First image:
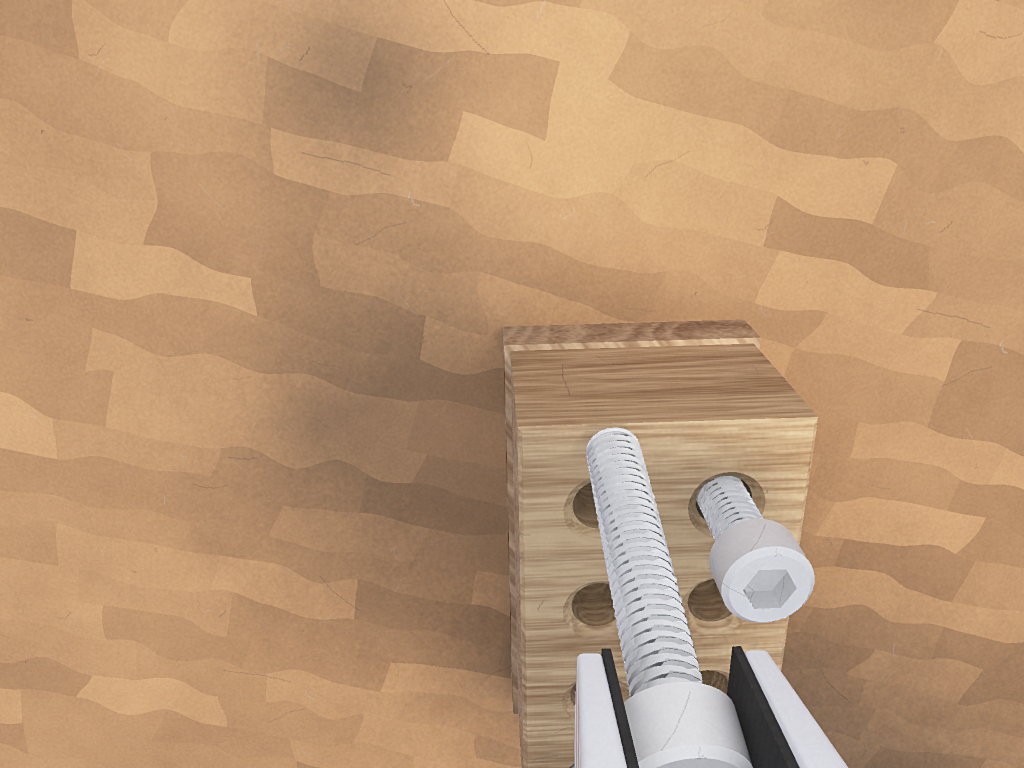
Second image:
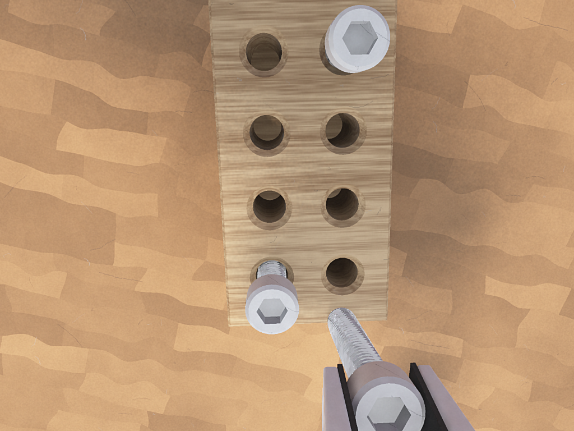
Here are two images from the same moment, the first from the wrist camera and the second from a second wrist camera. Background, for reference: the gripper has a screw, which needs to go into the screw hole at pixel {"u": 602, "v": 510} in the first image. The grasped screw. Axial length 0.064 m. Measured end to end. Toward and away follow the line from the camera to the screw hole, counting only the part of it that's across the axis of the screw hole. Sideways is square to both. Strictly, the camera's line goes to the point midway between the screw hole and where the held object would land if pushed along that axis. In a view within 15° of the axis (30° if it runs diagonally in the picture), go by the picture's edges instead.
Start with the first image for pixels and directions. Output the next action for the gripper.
Swing the screw's rear end 3° to the right and 10° toward the viewer, pivoting on its tip. Move the screw 5.0 mm to the left and 14.6 mm away from the viewer. Then guide it straight in.
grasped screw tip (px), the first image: (612, 447)
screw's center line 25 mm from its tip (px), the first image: (634, 547)
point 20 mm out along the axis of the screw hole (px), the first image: (618, 573)
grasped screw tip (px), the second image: (341, 321)
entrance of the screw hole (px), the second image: (342, 274)
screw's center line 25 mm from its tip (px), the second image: (354, 347)
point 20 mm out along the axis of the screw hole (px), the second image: (353, 299)
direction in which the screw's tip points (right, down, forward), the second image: [-0.03, -0.07, 1.00]
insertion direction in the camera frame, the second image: [-0.03, -0.24, 0.97]
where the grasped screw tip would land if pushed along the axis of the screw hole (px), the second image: (339, 316)
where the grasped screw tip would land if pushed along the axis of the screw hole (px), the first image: (609, 438)
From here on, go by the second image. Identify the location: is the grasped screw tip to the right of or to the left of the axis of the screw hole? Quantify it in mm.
5.9 mm left
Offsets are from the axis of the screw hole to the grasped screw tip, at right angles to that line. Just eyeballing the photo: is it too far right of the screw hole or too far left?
It's too far left.
